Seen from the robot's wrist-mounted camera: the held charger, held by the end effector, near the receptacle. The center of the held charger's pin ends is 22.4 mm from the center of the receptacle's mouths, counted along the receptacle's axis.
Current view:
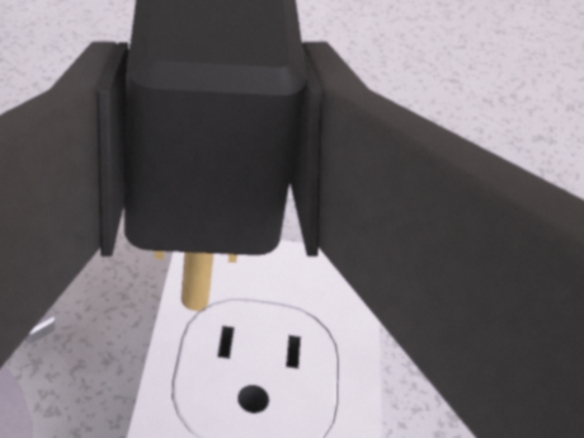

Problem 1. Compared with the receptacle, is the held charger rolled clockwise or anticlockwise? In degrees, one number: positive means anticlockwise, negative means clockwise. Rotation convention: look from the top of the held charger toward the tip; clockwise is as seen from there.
8.6
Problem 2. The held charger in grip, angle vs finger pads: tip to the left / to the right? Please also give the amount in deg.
3.9° left
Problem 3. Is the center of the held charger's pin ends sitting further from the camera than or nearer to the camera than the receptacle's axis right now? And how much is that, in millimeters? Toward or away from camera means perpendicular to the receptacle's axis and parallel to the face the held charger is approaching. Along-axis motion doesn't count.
1.8 mm further
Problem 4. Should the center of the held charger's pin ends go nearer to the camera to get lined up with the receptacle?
yes
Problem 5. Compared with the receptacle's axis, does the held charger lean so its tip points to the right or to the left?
left
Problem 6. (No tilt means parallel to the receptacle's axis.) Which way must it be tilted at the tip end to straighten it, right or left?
right
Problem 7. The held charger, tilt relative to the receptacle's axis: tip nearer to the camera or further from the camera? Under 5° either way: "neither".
neither
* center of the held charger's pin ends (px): (195, 271)
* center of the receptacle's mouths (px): (256, 370)
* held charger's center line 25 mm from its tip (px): (204, 166)
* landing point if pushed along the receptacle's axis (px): (193, 357)
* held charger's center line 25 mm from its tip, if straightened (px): (198, 159)
